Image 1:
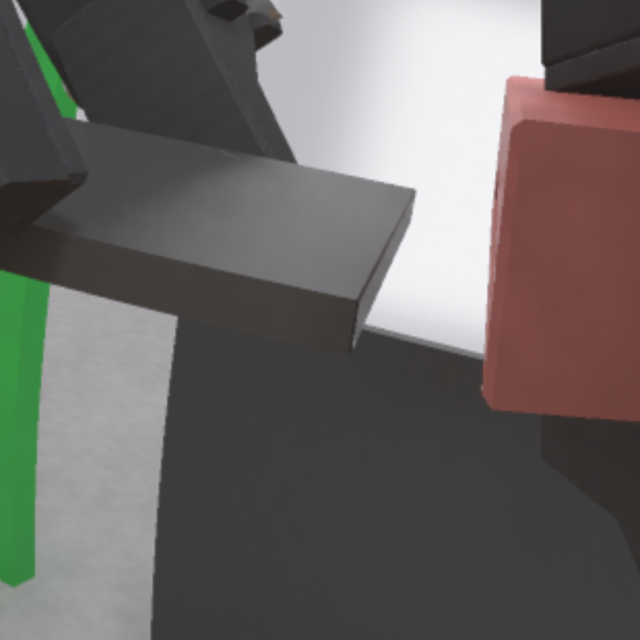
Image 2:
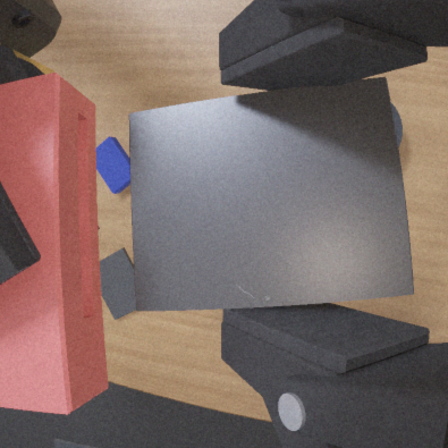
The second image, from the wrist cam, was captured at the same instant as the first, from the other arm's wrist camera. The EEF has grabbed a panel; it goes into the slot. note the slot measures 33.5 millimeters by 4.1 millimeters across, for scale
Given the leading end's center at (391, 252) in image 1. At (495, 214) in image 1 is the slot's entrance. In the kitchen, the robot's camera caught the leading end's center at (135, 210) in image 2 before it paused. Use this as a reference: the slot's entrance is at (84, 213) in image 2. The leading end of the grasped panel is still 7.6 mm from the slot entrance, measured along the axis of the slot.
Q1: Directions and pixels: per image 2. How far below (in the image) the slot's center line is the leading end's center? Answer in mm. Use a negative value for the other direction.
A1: +0.2
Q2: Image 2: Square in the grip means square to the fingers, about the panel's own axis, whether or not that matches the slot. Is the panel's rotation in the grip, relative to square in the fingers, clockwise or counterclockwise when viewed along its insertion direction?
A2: Clockwise
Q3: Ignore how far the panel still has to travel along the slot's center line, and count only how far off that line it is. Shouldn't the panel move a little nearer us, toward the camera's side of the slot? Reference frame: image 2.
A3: Yes
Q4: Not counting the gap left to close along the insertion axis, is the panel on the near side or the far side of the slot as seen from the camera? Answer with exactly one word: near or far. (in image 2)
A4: far
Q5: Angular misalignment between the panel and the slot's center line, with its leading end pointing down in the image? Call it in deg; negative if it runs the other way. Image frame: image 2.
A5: +1
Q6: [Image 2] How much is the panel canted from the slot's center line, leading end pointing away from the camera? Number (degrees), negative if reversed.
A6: +6
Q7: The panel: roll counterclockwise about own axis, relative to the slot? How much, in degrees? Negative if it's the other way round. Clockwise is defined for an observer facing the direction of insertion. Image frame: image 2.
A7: -1
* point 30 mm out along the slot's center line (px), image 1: (124, 176)
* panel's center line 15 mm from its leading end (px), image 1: (207, 213)
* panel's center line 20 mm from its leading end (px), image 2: (255, 198)
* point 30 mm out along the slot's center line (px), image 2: (271, 197)
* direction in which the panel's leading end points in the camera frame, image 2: [-0.96, 0.10, 0.26]
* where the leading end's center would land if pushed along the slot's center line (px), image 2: (93, 214)
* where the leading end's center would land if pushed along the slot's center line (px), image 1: (489, 263)
